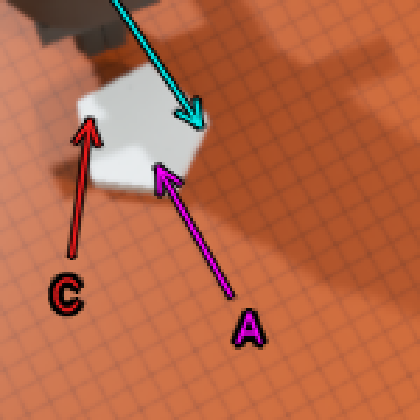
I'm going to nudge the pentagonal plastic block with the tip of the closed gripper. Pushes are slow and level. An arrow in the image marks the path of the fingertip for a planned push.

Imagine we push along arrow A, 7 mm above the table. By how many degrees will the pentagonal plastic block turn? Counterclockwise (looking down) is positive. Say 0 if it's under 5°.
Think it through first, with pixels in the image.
The push goes from (230, 295) to (158, 168).
In the image, it goes mostly up.
The center of mass is at (141, 134).
The push's line passes through the center of mass.
Pushing up, through the center of mass, slides it with almost no turn.
Answer: 0
